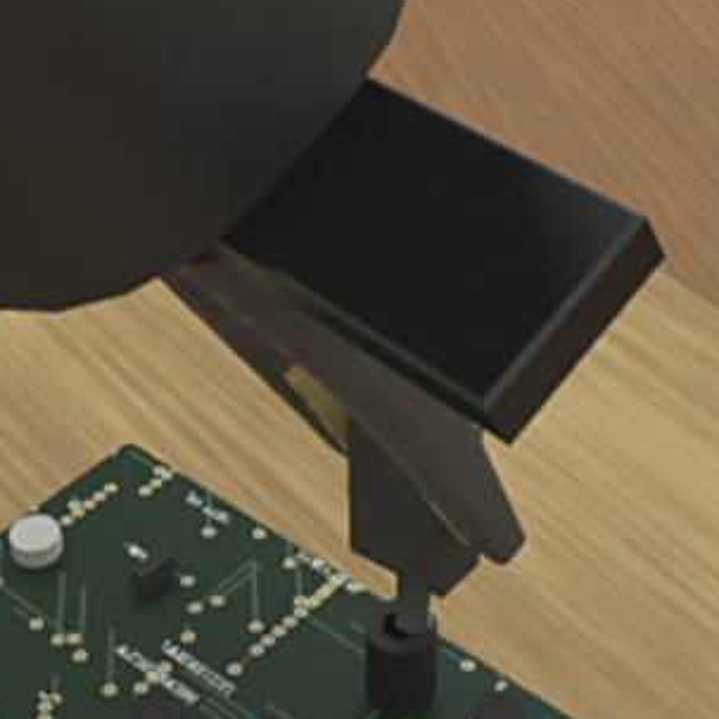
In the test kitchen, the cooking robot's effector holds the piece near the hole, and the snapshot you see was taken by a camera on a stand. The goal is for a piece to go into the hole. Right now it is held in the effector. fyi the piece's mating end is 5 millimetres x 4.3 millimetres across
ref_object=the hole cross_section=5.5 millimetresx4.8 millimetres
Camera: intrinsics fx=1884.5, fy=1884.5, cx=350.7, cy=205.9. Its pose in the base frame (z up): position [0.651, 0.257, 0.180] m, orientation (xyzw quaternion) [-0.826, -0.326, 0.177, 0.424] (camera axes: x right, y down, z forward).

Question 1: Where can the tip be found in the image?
[414, 621]

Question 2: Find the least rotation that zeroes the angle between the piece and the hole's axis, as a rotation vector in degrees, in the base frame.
[2, 2, 0]

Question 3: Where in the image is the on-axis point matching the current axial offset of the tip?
[401, 623]

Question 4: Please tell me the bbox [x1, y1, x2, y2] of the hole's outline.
[381, 610, 420, 640]

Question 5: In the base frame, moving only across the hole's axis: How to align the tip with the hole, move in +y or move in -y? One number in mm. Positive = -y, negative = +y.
+1.4

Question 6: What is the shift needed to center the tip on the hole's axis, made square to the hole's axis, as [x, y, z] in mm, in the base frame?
[-1.0, -1.4, 0.0]

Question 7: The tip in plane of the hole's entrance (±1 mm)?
yes

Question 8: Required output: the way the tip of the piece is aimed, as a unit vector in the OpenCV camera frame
[0.02, 0.85, 0.53]

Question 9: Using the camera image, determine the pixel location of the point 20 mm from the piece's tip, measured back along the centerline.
[414, 503]

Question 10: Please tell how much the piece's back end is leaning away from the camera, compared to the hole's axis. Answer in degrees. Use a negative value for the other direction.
+3

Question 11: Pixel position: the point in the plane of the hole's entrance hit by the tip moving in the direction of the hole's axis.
[414, 623]

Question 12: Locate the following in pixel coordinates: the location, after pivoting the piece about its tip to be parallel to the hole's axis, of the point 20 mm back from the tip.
[414, 509]

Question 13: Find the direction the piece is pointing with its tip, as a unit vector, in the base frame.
[0.04, -0.04, -1.00]

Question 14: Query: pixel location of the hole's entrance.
[401, 625]
